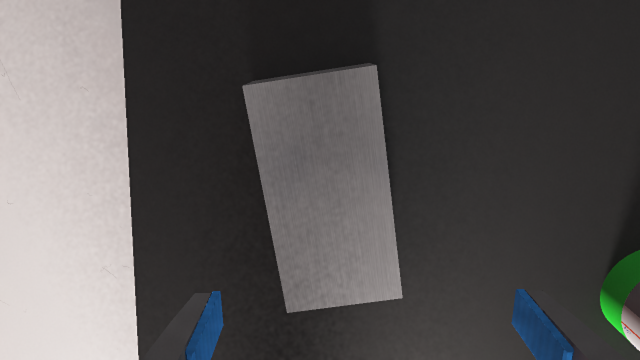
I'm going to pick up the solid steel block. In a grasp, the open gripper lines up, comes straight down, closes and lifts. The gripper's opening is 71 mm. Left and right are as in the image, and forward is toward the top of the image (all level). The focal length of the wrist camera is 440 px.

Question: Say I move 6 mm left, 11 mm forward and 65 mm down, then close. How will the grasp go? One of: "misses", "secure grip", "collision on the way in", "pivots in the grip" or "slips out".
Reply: secure grip

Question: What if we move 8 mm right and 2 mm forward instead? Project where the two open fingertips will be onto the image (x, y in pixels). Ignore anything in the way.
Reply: [252, 302] and [545, 300]
